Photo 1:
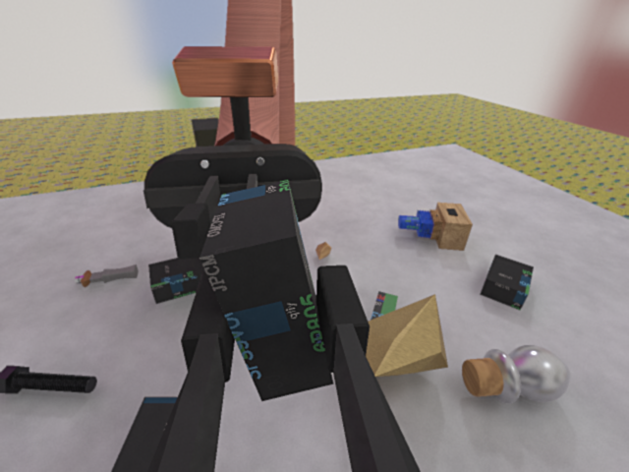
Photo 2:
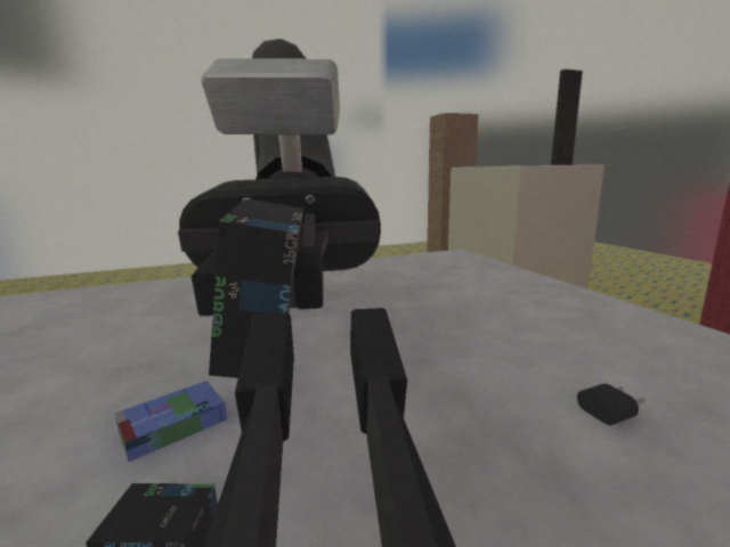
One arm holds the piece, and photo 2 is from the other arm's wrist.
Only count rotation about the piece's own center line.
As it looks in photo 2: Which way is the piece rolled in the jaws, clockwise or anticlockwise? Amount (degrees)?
12 degrees clockwise
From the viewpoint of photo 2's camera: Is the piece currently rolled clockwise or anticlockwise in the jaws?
clockwise
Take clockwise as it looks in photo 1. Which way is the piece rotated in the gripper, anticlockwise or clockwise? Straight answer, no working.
anticlockwise
